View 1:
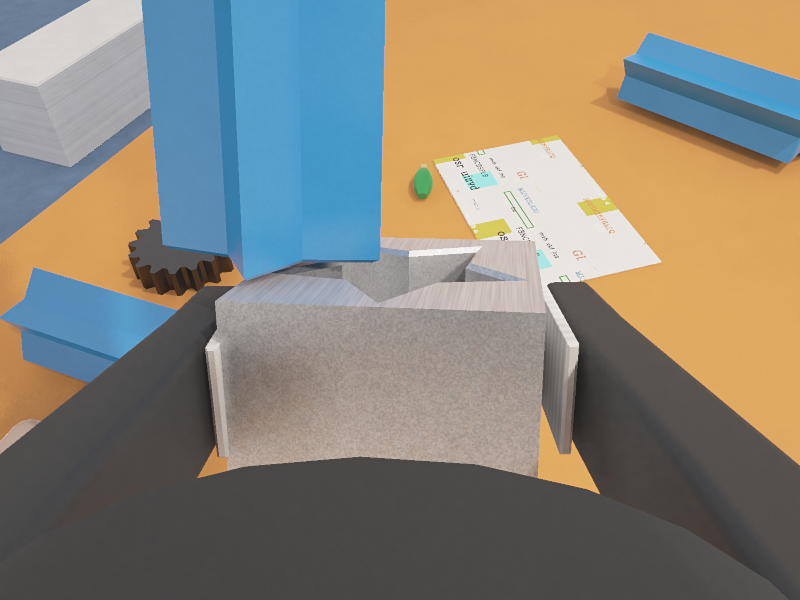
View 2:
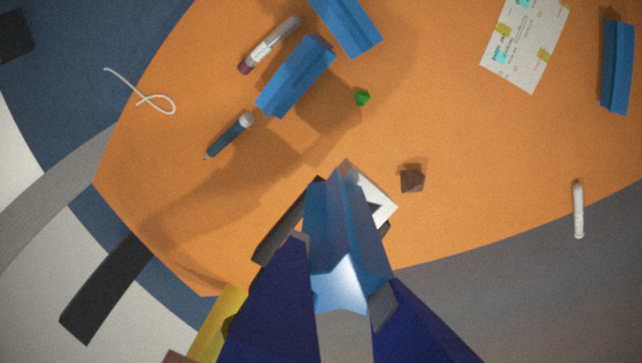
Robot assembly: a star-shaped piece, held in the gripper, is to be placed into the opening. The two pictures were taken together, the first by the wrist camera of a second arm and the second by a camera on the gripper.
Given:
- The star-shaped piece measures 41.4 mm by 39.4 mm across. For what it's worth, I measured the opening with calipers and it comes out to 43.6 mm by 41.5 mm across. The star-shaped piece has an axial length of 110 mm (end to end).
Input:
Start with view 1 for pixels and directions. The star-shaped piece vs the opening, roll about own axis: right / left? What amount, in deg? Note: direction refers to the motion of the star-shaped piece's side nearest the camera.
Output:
Right, 1 deg
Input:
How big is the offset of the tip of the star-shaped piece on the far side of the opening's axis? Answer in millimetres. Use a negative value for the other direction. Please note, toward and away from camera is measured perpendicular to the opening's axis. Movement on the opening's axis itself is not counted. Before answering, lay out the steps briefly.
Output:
View 1: tip at (279, 246), opening at (400, 266)
View 2: tip at (334, 192), opening at (354, 212)
Let g be the gap along the axis, d the offset away from view 1's camera, and s the offset to the right in view 1
s ≈ -22.8 mm
In view 1 it looks 4.0 mm out along the axis: 0.97 g + 0.23 d + 0.02 s = 4.0
In view 2 it looks -9.2 mm across the axis (right is positive): 0.74 d + 0.67 s = -9.2
Solving: g = 2.6 mm, d = 8.2 mm
Answer: 8.2
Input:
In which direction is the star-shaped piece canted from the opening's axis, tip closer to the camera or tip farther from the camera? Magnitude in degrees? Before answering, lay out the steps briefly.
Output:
If it were straight, the star-shaped piece would be seen about 78° from end-on
It's seen about 73° from end-on
Its back end leans 78 - 73 = 5° closer to the camera, so its tip points farther from the camera
Answer: Farther, 5 deg
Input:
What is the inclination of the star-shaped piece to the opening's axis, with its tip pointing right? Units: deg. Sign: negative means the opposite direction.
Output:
-2
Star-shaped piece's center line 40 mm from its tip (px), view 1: (273, 27)
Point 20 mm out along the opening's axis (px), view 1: (399, 158)
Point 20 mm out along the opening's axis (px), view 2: (357, 221)
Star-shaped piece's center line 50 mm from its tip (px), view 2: (337, 223)
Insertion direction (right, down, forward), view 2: [-0.01, -0.24, 0.97]
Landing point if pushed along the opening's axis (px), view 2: (333, 191)
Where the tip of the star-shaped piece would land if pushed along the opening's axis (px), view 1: (280, 259)
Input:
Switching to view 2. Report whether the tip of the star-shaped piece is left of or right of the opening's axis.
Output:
Left
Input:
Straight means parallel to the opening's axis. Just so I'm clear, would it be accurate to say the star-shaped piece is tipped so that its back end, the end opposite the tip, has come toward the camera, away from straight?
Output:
No
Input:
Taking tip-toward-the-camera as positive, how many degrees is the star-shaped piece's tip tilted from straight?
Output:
5 degrees
